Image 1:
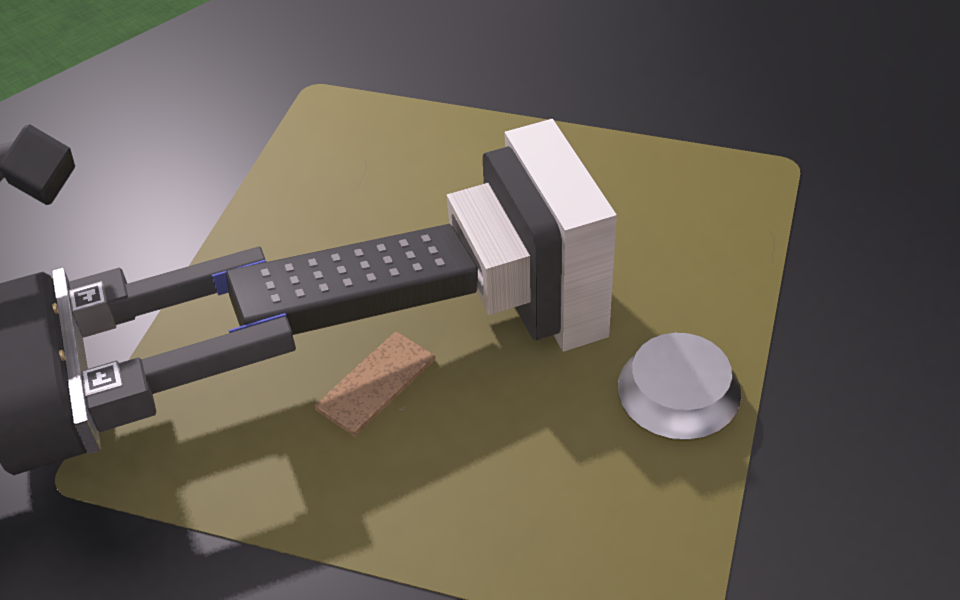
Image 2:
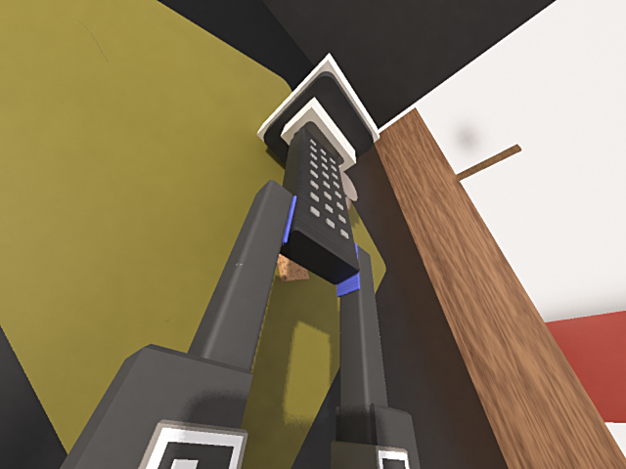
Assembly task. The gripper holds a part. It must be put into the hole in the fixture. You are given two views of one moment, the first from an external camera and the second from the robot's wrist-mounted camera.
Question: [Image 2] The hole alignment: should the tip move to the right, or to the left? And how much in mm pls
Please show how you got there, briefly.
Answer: Tip at [314, 151], hole at [319, 150]
Gap along the axis ≈ 1.4 mm
Pushed straight in, it lands at [314, 150]
Its miss has a component of 4.5 px to the left
Scale that way ≈ 1.19 px/mm
Offset = 4.5 / 1.19 = 3.8 mm
=> 3.8 mm right

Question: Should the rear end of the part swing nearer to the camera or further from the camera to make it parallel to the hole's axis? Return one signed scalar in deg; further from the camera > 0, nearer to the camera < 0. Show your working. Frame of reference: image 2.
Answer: If it were straight, the part would be seen about 27° from end-on
It's seen about 23° from end-on
Its rear end leans 27 - 23 = 4° nearer to the camera, so its tip points further from the camera
=> +4

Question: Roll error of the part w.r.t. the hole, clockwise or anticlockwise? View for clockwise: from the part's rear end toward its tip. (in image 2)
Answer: Anticlockwise

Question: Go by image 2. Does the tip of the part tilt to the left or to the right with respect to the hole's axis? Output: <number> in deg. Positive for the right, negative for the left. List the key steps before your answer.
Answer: Tip at [314, 151]
50 mm back along its center line: [315, 182]
If it were straight, that would be at [308, 186]
The difference has a component of 6.1 px to the right
At about 1.47 px/mm, that's 6.1 / 1.47 = 4.1 mm
Its rear end leans asin(4.1 / 50) = 5° that way, so its tip points to the left
=> -5

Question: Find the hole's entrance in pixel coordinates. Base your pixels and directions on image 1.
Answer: [467, 254]

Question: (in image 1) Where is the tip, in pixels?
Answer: [463, 257]

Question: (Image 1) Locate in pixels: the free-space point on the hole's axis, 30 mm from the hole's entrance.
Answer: [412, 270]

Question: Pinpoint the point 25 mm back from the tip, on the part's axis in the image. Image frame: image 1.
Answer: [418, 267]

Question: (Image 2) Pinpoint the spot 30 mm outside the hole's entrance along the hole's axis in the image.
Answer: [316, 168]

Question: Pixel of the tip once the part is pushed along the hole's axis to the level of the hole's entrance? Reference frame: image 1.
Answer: [466, 256]

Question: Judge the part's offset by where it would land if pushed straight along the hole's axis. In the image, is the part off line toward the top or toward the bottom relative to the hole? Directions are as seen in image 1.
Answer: Toward the bottom
